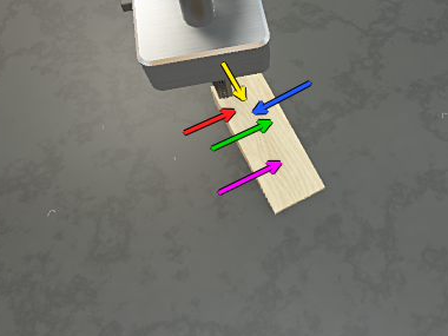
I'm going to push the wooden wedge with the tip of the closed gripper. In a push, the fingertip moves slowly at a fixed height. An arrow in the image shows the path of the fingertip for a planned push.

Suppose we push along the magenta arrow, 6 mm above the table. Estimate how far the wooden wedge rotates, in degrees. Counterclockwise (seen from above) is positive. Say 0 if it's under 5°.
25
